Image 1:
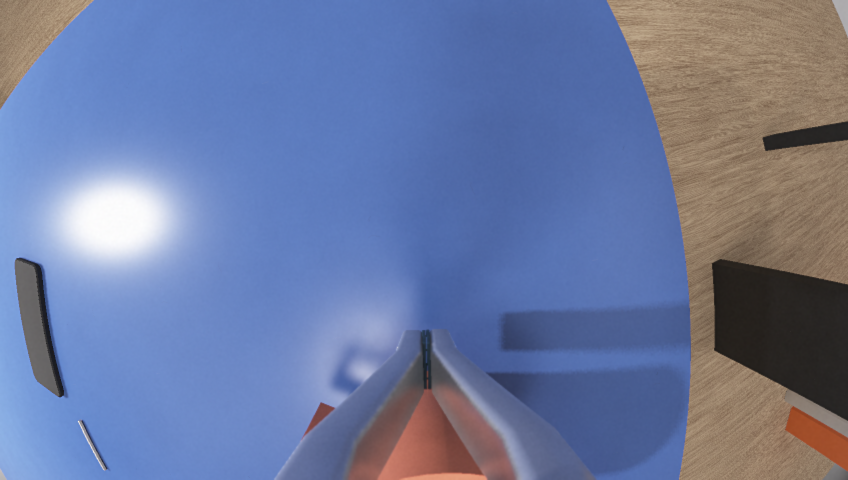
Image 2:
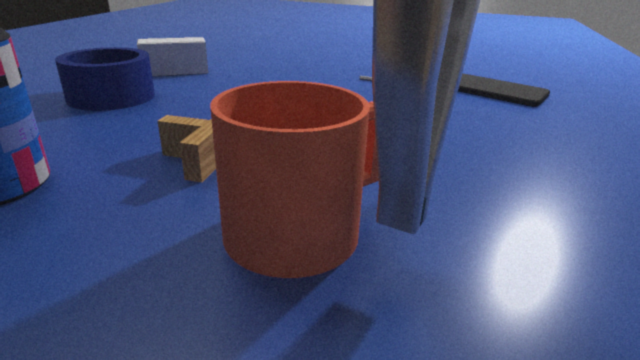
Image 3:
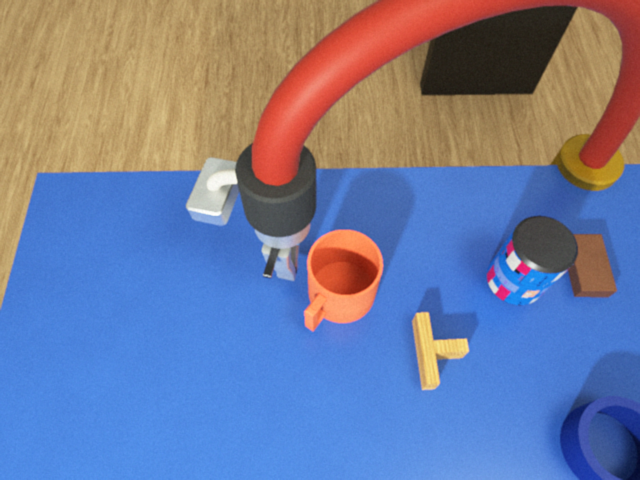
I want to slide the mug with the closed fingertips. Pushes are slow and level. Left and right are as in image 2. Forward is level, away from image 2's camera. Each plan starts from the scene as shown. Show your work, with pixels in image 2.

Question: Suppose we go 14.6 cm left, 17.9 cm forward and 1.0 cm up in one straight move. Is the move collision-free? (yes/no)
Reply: Path of the gripper's tip: [401, 219] to [207, 95]
Height above the table: 3.4 cm to 4.4 cm
After 1.6 cm, a finger hits the mug at [357, 119].
Answer: no

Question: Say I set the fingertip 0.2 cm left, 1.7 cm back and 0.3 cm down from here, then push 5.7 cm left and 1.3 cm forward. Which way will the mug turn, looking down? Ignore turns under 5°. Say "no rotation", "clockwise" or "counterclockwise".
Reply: Center of mass: [298, 181]
Path: [401, 242] to [293, 225]
Looking along the push, its line passes 3.9 cm left of the center of mass.
Pushing on the left turns it clockwise.
Answer: clockwise

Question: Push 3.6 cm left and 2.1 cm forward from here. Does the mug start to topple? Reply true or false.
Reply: Center of mass: [298, 181]
Path: [401, 219] to [334, 198]
The push is 3.4 cm up, and the edge of the base is 4.5 cm past the center of mass.
Tipping takes table friction over about 1.3, and most tables have less.
Answer: false

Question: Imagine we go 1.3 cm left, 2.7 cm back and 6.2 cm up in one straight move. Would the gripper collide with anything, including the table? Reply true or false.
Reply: Path of the gripper's tip: [401, 219] to [398, 131]
Height above the table: 3.4 cm to 9.6 cm
Nothing is in the way.
Answer: false
